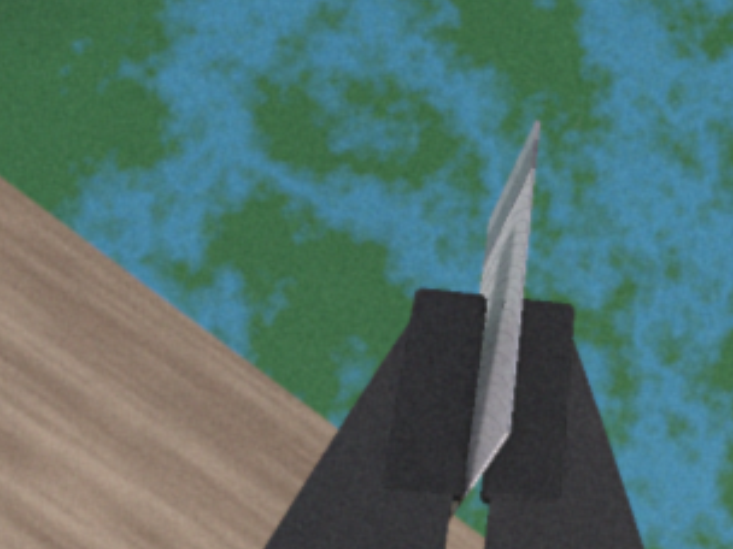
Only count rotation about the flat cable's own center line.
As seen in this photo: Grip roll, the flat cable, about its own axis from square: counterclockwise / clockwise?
Clockwise
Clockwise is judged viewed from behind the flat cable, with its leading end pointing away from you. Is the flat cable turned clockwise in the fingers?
Yes
